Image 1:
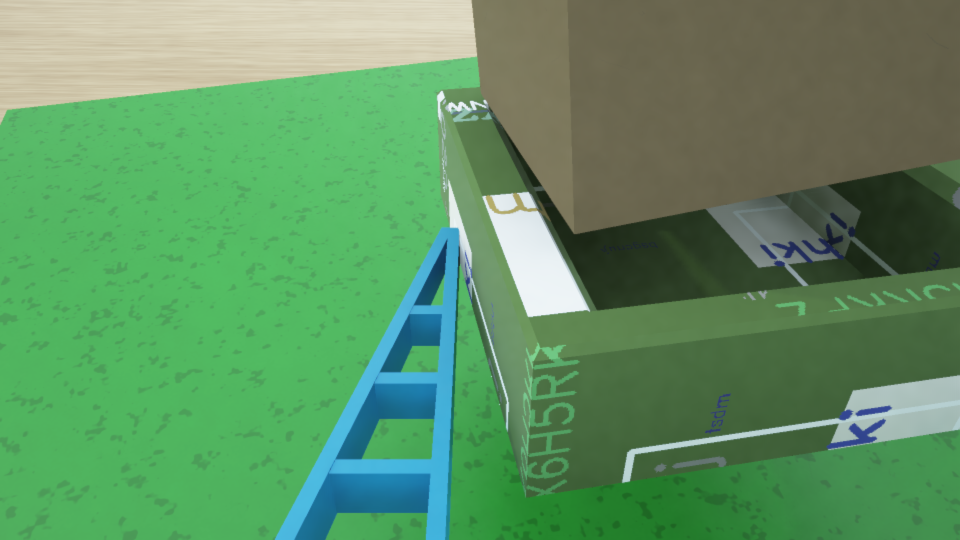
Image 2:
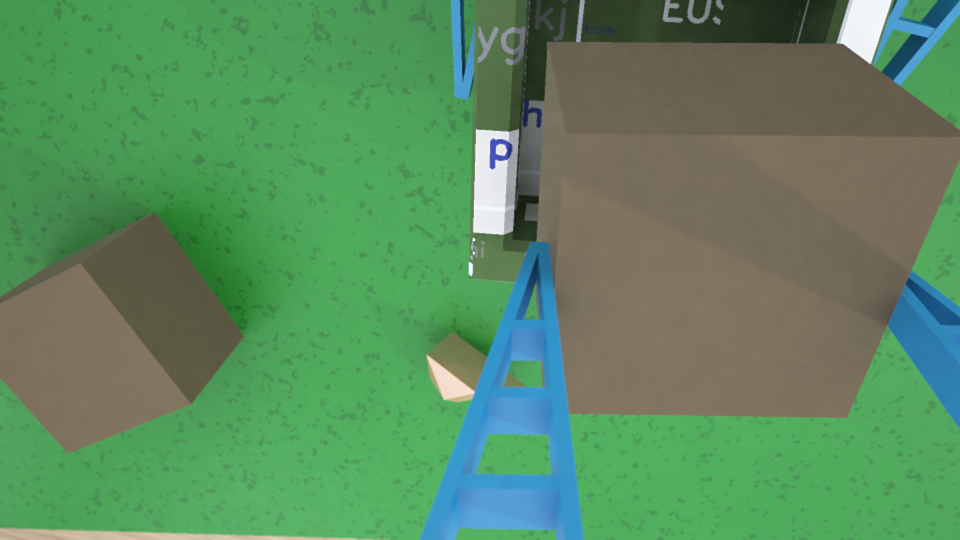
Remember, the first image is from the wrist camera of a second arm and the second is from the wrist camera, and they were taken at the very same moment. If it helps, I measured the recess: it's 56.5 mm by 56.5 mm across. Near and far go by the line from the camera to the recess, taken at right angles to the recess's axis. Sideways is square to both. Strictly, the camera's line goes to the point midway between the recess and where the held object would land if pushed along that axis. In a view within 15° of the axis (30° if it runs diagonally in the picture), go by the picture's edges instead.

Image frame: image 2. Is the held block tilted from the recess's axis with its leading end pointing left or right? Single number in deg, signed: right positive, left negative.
-3
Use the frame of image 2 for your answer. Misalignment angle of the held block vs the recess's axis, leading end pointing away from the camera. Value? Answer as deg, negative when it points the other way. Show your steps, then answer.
Leading end at [671, 174]
30 mm back along its center line: [708, 257]
If it were straight, that would be at [694, 248]
The difference has a component of 12.5 px away from the camera
At about 5.1 px/mm, that's 12.5 / 5.1 = 2.5 mm
Its rear end leans asin(2.5 / 30) = 5° that way, so its leading end points toward the camera
Final answer: -5
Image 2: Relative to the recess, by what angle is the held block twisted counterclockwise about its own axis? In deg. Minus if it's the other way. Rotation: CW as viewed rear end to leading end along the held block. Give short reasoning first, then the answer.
Across its leading end, its midline runs from [540, 173] to [803, 176]
Matched to the recess, that would run from [540, 170] to [802, 179]
So it's rolled about 1° counterclockwise
Final answer: 1
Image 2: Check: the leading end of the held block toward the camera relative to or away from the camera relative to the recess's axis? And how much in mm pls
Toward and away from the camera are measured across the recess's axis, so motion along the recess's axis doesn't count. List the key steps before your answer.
Image 2: leading end at [671, 174], recess at [657, 134]
Image 1: leading end at [686, 118], recess at [721, 164]
Let g be the gap along the axis, d the offset away from image 2's camera, and s the offset to the right in image 2
s ≈ 0.4 mm
In image 2 it looks 8.6 mm out along the axis: 0.37 g + 0.93 d = 8.6
In image 1 it looks 6.0 mm out along the axis: 0.91 g + 0.24 d - 0.35 s = 6.0
Solving: g = 4.8 mm, d = 7.3 mm
Final answer: 7.3 mm away
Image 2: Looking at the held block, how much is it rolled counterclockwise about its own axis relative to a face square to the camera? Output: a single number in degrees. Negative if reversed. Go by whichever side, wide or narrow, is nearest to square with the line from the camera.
-29
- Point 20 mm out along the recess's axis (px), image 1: [750, 27]
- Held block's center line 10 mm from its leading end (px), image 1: [691, 52]
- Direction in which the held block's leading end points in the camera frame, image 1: [0.10, 0.83, 0.54]
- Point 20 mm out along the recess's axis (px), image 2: [669, 175]
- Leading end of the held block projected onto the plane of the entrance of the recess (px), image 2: [668, 165]
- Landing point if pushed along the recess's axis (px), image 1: [681, 147]
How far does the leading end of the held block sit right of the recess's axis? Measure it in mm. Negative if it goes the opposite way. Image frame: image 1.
-6.1
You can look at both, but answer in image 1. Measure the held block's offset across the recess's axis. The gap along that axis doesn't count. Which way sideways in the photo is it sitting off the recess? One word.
left
